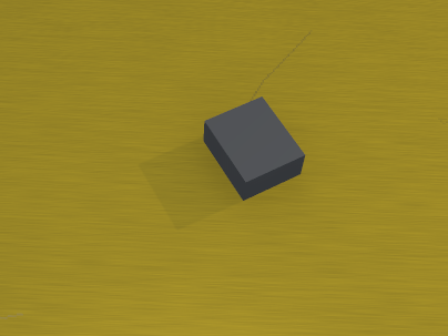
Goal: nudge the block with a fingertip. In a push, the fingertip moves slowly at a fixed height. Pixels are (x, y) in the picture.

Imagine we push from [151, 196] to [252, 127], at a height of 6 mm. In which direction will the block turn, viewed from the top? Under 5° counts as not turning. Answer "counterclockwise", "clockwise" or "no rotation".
clockwise

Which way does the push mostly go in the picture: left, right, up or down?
right
